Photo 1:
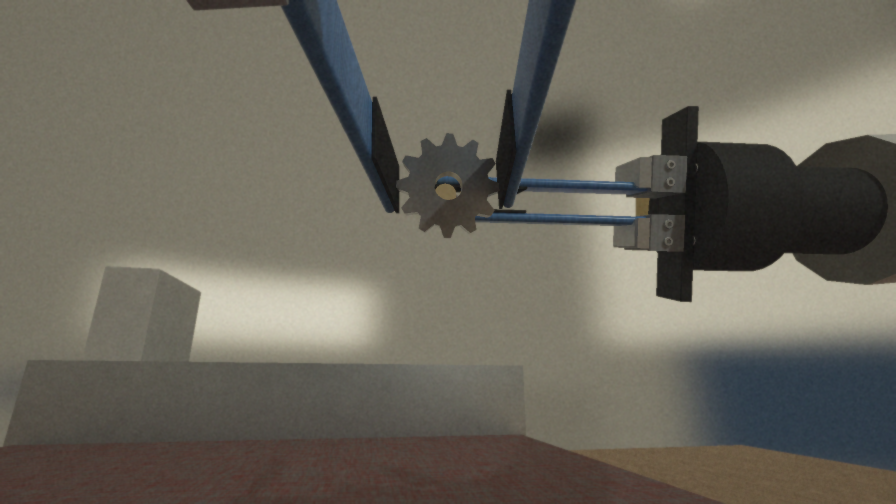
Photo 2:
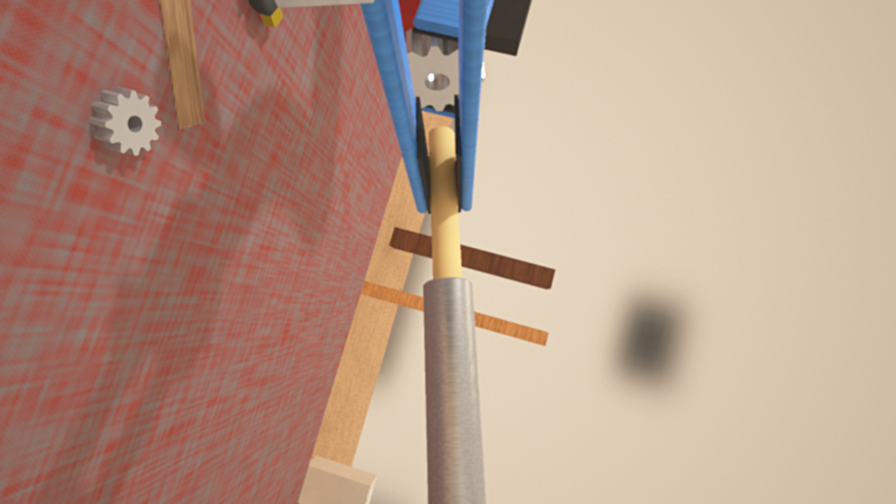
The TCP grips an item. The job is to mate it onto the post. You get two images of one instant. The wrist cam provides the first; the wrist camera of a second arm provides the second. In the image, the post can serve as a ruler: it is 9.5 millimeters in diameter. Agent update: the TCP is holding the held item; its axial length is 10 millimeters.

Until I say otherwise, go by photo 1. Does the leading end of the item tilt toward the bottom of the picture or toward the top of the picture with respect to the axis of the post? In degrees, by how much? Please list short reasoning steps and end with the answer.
Leading end at (447, 189)
10 mm back along its center line: (448, 185)
If it were straight, that would be at (446, 185)
The difference has a component of 0.1 px toward the top of the picture
At about 2.84 px/mm, that's 0.1 / 2.84 = 0.0 mm
Its tail end leans asin(0.0 / 10) = 0° that way
Answer: 0 degrees
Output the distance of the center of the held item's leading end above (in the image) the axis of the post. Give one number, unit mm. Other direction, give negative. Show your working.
Leading end at (447, 189), post at (445, 194)
Gap along the axis ≈ 23.0 mm
Pushed straight on, it lands at (449, 196)
Its miss has a component of 1.4 px toward the bottom of the picture
Scale that way ≈ 2.32 px/mm
Offset = 1.4 / 2.32 = 0.6 mm
Answer: -0.6
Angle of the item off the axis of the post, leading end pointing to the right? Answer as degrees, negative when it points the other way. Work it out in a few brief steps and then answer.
Leading end at (447, 189)
10 mm back along its center line: (448, 185)
If it were straight, that would be at (446, 185)
The difference has a component of 1.7 px to the right
At about 2.83 px/mm, that's 1.7 / 2.83 = 0.6 mm
Its tail end leans asin(0.6 / 10) = 3° that way, so its leading end points to the left
Answer: -3
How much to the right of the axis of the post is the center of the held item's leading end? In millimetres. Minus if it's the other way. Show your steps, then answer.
Leading end at (447, 189), post at (445, 194)
Gap along the axis ≈ 23.0 mm
Pushed straight on, it lands at (449, 196)
Its miss has a component of 3.8 px to the right
Scale that way ≈ 2.31 px/mm
Offset = 3.8 / 2.31 = 1.6 mm
Answer: +1.6
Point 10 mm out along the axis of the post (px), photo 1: (444, 191)
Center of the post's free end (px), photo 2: (441, 134)
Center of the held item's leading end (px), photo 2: (437, 82)
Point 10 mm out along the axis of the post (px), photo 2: (440, 112)
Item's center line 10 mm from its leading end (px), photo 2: (436, 61)
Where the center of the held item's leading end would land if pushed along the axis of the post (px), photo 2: (439, 131)
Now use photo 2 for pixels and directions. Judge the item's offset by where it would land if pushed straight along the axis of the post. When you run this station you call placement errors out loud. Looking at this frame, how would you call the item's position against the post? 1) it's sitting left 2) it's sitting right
1
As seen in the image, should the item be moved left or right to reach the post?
Right
